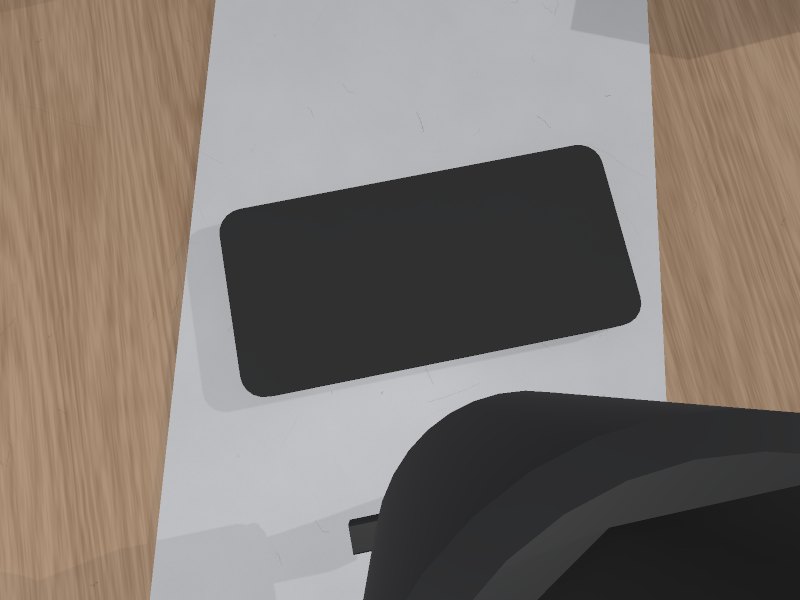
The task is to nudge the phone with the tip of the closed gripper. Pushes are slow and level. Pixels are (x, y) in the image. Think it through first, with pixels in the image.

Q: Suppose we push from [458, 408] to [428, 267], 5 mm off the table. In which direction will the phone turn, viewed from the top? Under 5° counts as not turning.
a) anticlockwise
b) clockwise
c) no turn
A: Center of mass: [426, 268]
Looking along the push, its line passes 1 mm right of the center of mass.
That leaves almost no lever to turn it.
Answer: c
